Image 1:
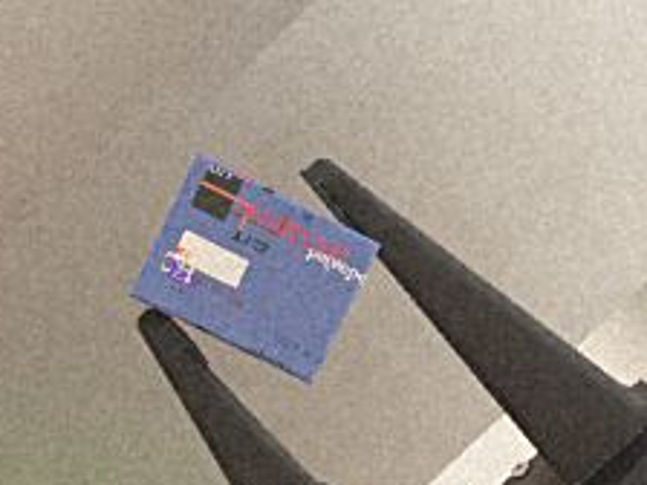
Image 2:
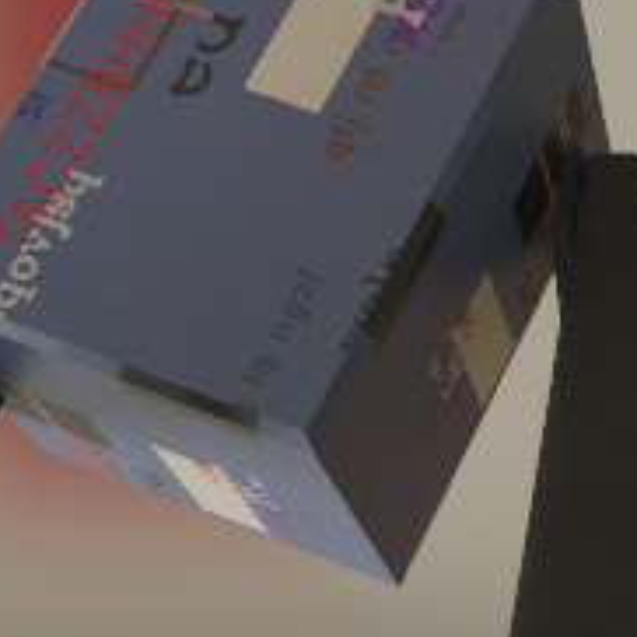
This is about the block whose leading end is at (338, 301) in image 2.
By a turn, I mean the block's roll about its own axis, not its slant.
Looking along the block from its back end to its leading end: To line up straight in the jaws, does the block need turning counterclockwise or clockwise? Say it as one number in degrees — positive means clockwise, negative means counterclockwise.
-23

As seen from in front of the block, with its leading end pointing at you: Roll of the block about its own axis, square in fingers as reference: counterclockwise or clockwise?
counterclockwise
